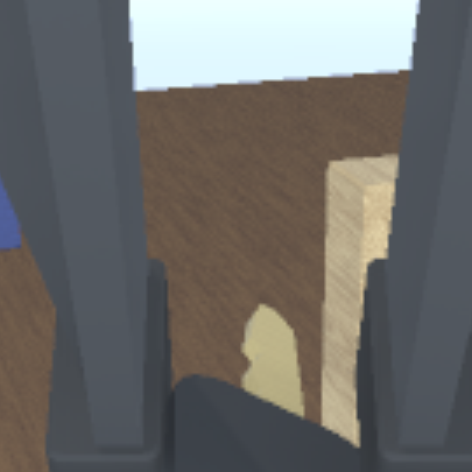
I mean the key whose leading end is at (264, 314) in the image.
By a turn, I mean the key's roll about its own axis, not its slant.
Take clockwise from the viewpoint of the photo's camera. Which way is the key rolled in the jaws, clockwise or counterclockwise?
clockwise

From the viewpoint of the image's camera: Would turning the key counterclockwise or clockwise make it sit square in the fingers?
counterclockwise

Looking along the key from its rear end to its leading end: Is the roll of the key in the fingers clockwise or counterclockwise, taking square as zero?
clockwise

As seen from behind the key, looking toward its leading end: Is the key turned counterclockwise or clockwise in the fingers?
clockwise
